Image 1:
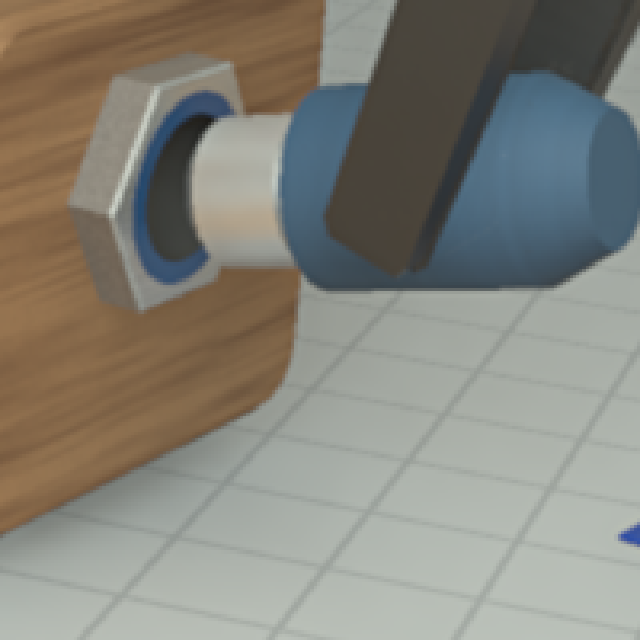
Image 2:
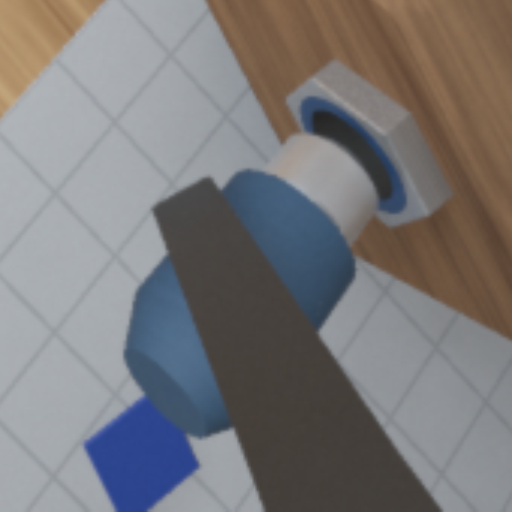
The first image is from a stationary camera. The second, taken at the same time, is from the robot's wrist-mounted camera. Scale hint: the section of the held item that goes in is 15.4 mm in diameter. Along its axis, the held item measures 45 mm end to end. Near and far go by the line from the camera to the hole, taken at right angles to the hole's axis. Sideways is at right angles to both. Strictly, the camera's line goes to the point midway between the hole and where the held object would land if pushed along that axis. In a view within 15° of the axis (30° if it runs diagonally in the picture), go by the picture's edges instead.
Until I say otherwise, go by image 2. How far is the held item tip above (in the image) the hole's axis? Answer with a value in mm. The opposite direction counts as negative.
-0.1
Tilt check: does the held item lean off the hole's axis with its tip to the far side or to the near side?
Far side
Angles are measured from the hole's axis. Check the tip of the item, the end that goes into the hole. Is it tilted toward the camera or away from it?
Away from it
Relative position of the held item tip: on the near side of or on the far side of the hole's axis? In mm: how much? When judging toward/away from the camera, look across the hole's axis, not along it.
0.0 mm
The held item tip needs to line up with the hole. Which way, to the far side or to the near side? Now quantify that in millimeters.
0.0 mm
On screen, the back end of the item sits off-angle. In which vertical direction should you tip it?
Up
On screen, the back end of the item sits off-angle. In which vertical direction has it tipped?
Down
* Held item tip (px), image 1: (212, 193)
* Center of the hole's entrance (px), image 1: (188, 188)
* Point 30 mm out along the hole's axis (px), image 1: (441, 253)
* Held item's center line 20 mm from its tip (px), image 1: (383, 187)
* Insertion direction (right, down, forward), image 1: [-0.81, -0.29, 0.50]
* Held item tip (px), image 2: (337, 165)
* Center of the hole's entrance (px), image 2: (350, 153)
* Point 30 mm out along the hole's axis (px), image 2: (207, 271)
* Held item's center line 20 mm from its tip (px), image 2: (267, 256)
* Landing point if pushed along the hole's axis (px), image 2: (350, 154)
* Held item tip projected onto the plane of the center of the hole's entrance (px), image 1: (188, 187)
